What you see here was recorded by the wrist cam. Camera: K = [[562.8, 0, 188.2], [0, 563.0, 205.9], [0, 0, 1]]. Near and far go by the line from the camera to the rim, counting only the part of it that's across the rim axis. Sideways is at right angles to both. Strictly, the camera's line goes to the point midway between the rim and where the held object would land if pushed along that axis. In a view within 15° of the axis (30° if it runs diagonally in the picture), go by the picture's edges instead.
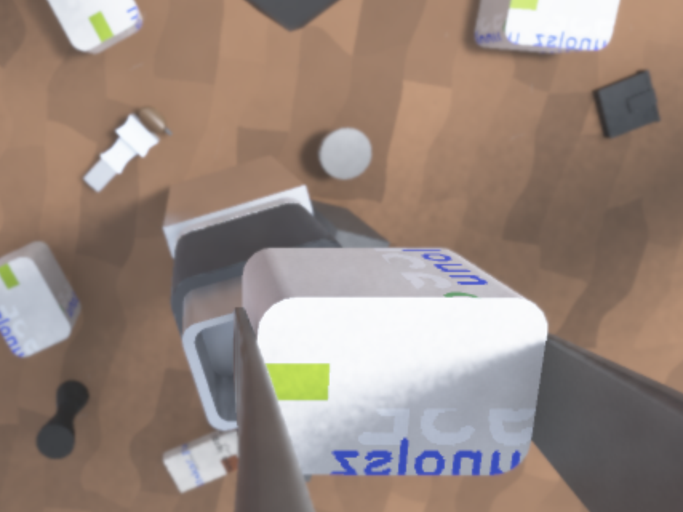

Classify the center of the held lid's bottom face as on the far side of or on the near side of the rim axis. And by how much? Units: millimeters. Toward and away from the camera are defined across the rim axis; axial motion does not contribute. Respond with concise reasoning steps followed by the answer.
Leading end at [350, 319], rim at [283, 358]
Gap along the axis ≈ 8.4 mm
Pushed straight on, it lands at [340, 305]
Its miss has a component of 23.8 px to the near side
Scale that way ≈ 3.8 px/mm
Offset = 23.8 / 3.8 = 6.3 mm
Final answer: 6.3 mm to the near side

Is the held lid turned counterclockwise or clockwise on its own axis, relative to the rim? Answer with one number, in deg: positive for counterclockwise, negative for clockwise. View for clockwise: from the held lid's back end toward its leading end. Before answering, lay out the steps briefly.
Across its leading end, its midline runs from [241, 319] to [459, 320]
Matched to the rim, that would run from [245, 349] to [458, 289]
So it's rolled about 17° clockwise
Final answer: -17

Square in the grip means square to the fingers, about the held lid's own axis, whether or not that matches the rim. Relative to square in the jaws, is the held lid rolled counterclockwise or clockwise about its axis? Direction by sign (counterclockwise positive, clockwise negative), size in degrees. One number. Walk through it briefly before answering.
Across its leading end, its midline runs from [241, 319] to [459, 320]
Square in the fingers, that would run from [241, 319] to [459, 320]
So it's rolled about 0°
Final answer: 0
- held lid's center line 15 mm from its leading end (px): [371, 350]
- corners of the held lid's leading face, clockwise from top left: [243, 247], [467, 247], [452, 388], [240, 388]
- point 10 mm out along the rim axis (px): [290, 379]
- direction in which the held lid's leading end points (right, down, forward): [0.00, -0.22, 0.98]
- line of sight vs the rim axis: 29°
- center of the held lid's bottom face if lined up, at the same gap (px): [289, 375]
